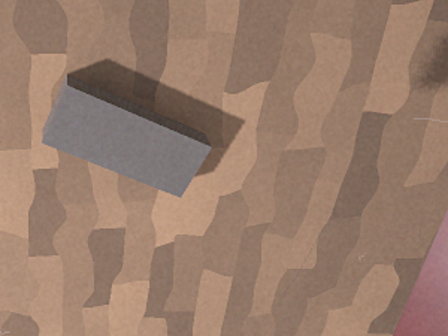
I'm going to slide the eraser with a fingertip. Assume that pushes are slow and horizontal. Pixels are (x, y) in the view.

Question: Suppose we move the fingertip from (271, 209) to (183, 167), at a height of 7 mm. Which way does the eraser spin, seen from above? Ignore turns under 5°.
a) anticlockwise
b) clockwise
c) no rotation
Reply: c
